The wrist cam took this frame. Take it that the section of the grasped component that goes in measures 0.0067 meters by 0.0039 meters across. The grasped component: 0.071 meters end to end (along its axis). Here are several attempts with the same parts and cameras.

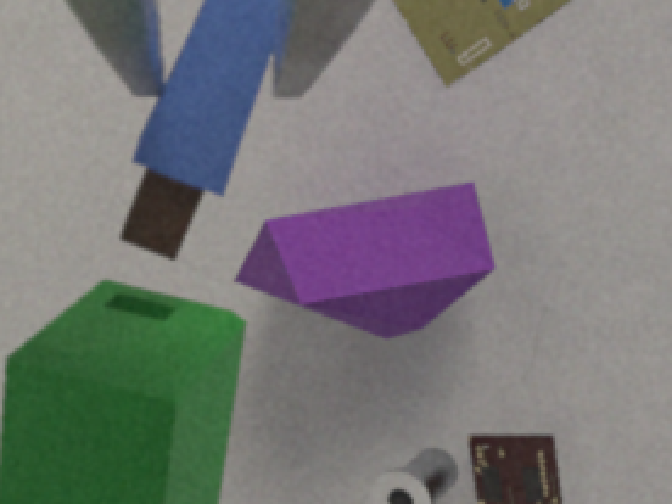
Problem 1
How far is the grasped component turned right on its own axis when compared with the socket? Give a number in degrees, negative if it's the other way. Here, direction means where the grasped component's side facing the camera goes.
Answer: 16
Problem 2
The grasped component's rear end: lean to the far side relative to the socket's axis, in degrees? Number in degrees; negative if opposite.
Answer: -5
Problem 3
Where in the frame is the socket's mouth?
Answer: [141, 307]

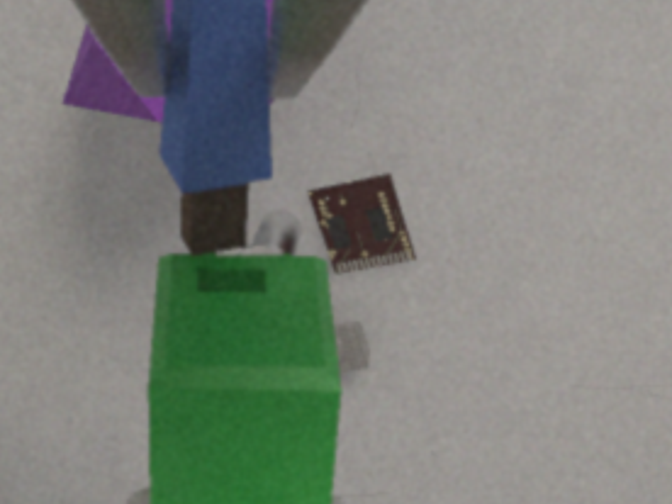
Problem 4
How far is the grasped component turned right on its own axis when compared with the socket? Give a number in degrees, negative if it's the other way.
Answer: 19
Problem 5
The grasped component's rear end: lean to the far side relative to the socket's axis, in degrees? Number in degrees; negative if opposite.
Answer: -2
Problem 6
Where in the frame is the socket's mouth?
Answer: [231, 280]

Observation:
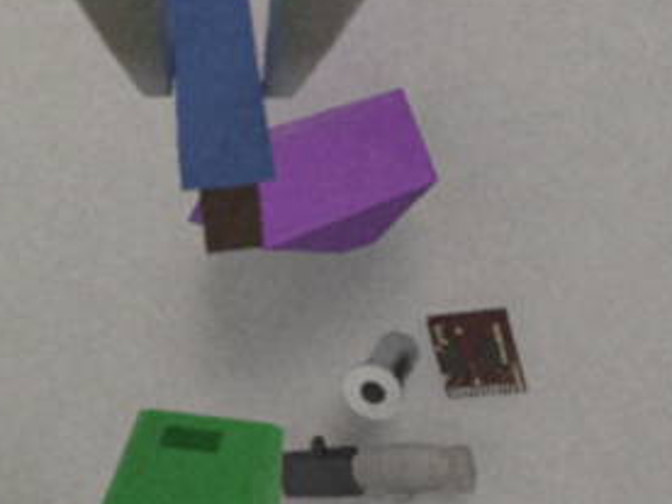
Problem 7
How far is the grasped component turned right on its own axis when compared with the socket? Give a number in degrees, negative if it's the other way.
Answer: 15
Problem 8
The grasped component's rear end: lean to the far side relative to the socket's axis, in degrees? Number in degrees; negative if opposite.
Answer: -6
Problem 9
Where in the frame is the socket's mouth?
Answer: [191, 439]

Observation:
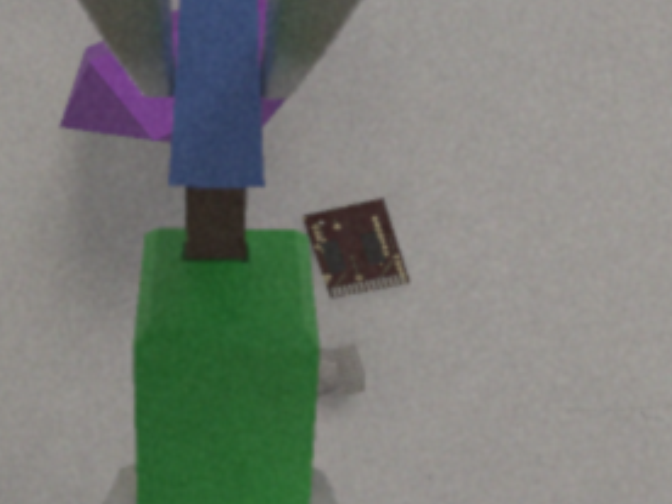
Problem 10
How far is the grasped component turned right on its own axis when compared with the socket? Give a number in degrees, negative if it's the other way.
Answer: 0
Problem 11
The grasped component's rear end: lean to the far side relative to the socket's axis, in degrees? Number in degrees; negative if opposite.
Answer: 0
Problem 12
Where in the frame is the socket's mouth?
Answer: [215, 251]

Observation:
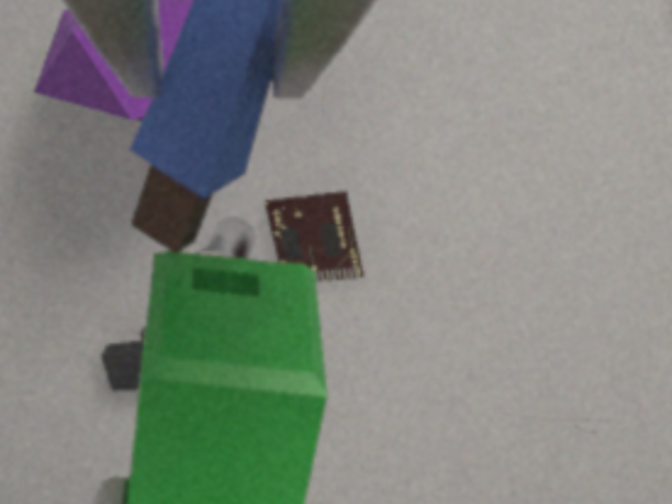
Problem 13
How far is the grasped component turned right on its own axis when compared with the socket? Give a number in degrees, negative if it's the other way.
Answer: -31
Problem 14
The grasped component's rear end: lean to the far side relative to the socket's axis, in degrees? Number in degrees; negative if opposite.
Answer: -3
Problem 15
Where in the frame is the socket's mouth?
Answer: [225, 282]
